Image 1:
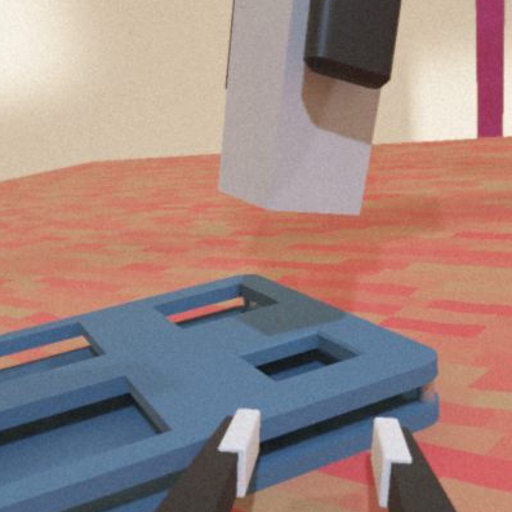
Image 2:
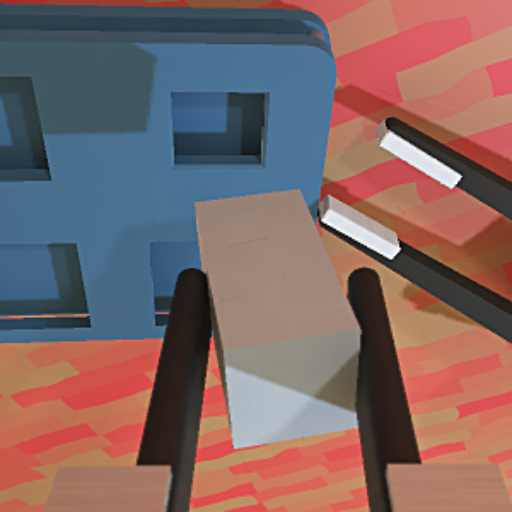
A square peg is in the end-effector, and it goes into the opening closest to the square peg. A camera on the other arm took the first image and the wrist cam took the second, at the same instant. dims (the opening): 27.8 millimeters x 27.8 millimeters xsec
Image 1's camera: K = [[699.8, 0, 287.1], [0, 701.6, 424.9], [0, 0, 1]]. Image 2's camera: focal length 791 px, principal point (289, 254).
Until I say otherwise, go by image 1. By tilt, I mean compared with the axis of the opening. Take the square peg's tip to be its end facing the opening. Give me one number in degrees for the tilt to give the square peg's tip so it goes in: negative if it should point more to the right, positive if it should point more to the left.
-15°
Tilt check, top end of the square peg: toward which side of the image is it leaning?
Right
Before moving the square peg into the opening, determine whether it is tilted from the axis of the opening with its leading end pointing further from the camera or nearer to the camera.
Nearer
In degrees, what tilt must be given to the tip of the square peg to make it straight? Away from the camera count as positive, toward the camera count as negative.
+2°
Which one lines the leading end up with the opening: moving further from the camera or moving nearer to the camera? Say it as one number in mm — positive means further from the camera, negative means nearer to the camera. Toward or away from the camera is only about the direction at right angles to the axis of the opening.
7
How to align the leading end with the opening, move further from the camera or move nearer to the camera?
Further
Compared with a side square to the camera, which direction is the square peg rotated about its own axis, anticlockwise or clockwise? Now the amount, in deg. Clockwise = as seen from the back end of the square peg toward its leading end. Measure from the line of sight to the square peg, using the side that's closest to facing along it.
Anticlockwise, 32°
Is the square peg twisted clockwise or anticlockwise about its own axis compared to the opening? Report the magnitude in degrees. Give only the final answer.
Anticlockwise, 4°
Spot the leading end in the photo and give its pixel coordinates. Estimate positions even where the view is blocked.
(287, 202)
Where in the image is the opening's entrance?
(298, 353)
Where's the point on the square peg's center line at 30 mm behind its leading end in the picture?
(303, 76)
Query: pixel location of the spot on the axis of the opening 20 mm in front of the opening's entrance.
(290, 288)
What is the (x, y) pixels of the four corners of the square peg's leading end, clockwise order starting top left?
(217, 190), (303, 196), (359, 215), (267, 210)
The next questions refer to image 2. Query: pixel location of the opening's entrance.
(218, 132)
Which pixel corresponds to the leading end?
(250, 240)
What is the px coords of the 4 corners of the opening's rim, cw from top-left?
(170, 94), (266, 94), (261, 166), (173, 167)
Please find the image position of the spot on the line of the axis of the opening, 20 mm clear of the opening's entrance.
(220, 176)
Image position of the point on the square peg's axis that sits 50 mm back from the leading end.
(286, 362)
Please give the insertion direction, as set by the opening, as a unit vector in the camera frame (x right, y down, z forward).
[-0.09, -0.74, 0.67]
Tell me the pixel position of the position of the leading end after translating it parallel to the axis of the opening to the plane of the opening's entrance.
(241, 134)
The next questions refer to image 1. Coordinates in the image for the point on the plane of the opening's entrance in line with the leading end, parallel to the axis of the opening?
(307, 360)
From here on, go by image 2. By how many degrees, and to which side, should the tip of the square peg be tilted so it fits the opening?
6° to the right
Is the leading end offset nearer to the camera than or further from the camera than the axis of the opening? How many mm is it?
Further, 1 mm
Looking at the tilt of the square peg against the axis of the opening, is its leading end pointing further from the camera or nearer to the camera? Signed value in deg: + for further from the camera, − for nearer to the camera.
14
